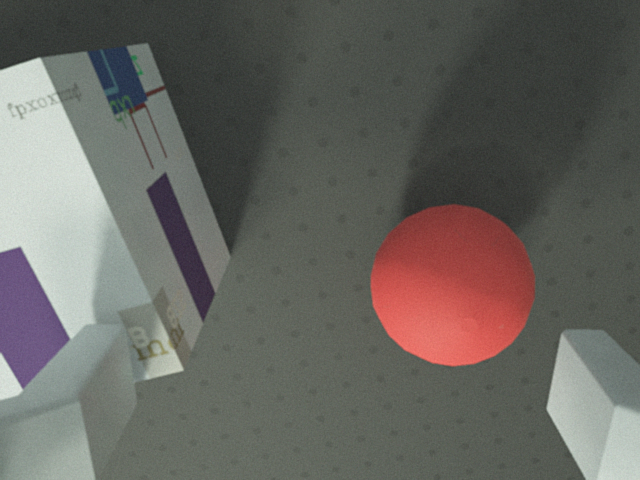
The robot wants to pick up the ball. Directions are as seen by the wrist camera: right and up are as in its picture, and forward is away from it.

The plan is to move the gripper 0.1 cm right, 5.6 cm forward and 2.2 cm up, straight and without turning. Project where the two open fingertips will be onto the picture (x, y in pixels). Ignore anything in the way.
(194, 256) and (482, 259)

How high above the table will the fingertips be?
0.5 cm

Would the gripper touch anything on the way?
Yes

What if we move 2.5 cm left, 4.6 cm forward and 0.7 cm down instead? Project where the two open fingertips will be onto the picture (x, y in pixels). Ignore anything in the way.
(101, 355) and (405, 358)

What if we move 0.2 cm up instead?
(131, 356) and (554, 361)

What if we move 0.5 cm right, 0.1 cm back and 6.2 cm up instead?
(153, 83) and (579, 85)

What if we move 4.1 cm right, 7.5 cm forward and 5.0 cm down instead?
(319, 458) and (578, 462)
